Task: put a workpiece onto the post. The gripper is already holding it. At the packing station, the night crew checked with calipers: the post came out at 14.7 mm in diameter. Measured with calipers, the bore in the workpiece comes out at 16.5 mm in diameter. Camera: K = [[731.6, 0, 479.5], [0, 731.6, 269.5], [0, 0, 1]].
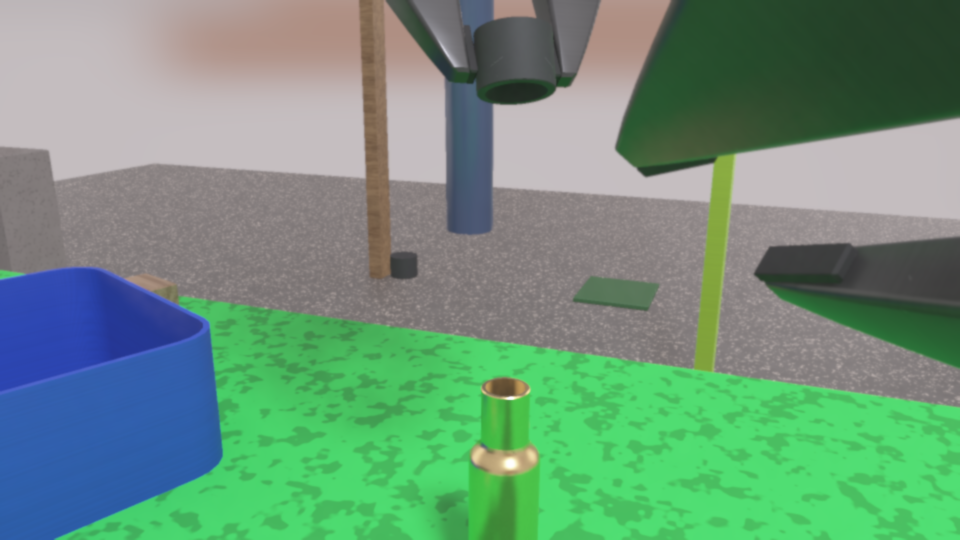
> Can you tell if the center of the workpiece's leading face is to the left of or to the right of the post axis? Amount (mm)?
right, 1.5 mm
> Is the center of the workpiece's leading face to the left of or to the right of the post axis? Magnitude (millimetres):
right, 1.5 mm
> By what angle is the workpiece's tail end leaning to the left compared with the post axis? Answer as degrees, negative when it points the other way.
4.4
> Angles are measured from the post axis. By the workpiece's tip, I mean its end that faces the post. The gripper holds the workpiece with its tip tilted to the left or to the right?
The tip is tilted to the right.
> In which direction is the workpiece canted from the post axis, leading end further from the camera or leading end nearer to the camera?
nearer
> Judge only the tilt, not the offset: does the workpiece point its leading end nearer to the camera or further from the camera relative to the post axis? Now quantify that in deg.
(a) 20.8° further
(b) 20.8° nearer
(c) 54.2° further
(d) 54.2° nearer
b
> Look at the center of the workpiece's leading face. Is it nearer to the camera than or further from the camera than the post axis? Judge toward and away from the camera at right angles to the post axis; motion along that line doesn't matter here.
nearer
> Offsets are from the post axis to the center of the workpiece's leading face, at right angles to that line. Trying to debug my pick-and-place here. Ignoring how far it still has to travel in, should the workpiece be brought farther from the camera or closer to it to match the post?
Farther
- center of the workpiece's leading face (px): [516, 93]
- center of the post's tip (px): [505, 387]
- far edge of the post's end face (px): [505, 376]
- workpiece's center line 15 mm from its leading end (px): [513, 37]
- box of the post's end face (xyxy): [481, 376, 530, 398]
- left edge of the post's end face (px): [481, 386]
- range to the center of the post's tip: 22.2 cm
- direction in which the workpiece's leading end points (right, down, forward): [0.05, 1.00, -0.08]
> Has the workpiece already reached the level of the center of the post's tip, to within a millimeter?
no
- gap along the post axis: 85.7 mm
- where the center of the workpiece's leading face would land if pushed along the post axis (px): [510, 391]
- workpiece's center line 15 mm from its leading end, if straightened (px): [517, 32]
